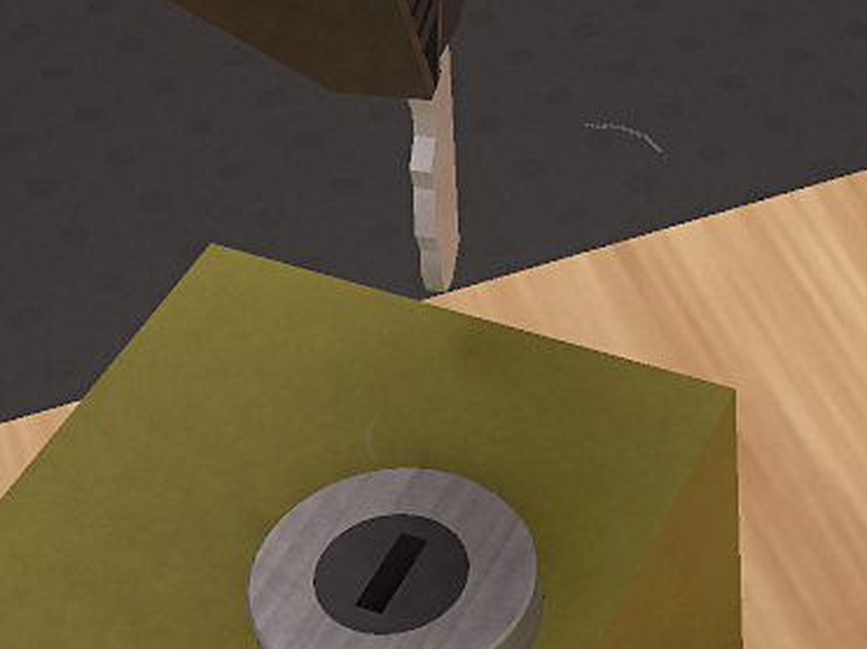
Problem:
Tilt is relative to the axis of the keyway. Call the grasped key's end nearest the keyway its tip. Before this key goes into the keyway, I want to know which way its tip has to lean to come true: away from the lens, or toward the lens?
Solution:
Away from the lens
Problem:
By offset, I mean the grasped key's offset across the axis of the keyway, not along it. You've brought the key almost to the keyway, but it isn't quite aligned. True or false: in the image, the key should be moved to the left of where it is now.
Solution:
True
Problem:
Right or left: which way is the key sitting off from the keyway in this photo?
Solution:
right
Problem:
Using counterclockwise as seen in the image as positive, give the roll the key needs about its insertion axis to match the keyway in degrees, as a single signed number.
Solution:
-11.9
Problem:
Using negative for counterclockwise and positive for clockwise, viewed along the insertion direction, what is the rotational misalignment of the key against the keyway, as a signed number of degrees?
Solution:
-11.9°
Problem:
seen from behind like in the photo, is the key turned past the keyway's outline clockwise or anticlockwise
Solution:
anticlockwise
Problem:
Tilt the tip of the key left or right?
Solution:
Right
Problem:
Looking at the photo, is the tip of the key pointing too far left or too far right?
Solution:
It's pointing too far left.
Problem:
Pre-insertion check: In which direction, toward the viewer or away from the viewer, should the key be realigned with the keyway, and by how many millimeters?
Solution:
Toward the viewer, 38.6 mm
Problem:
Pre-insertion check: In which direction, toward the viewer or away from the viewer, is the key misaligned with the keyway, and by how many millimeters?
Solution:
Away from the viewer, 38.6 mm
